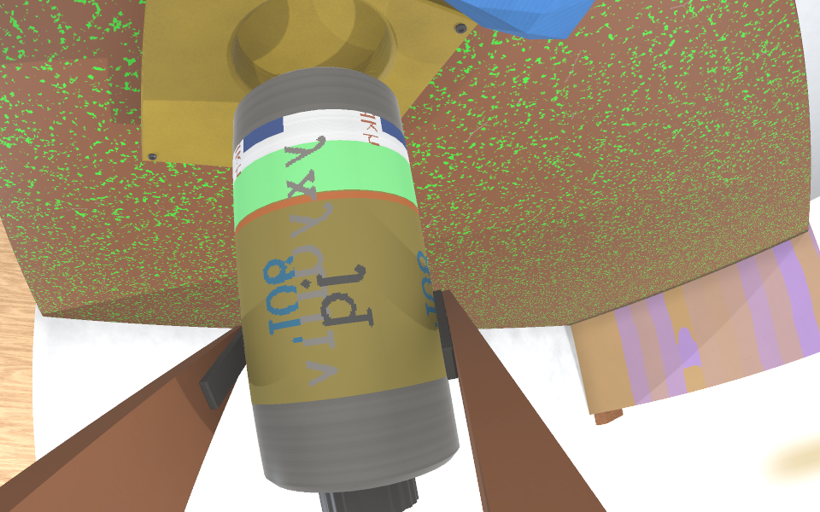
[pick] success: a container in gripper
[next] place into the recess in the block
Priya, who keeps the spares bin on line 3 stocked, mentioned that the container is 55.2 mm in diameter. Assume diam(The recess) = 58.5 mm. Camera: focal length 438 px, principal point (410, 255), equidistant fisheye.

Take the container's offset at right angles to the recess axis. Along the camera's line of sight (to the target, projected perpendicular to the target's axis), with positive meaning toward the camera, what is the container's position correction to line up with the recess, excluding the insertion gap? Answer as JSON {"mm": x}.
{"mm": 2.6}
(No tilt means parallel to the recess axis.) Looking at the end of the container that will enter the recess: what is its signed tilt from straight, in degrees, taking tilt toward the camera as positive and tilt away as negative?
6°
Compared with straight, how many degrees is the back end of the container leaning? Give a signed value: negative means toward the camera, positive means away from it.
+6°
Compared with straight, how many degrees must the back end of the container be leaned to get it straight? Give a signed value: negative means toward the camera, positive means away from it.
-6°
